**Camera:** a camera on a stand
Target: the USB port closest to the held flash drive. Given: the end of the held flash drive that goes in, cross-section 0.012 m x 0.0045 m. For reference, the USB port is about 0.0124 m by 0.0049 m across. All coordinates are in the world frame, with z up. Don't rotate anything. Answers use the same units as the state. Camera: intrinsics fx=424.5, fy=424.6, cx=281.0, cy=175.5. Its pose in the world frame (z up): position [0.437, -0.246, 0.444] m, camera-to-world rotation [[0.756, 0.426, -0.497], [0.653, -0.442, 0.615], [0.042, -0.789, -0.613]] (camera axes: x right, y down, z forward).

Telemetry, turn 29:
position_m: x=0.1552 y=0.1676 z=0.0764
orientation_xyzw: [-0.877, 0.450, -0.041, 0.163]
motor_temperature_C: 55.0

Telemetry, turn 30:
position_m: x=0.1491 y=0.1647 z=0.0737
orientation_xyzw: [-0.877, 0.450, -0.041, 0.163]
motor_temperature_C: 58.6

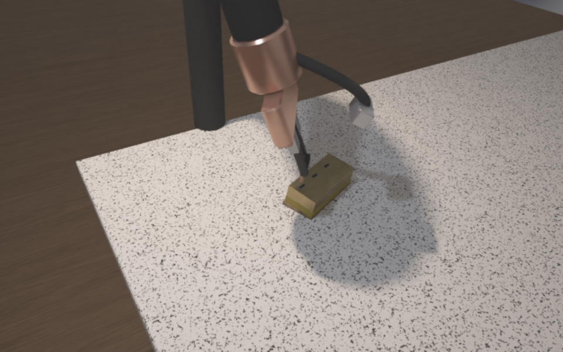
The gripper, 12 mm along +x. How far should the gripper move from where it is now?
x=0.0120 y=0.0000 z=0.0000
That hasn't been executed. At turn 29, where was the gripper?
x=0.1552 y=0.1676 z=0.0764
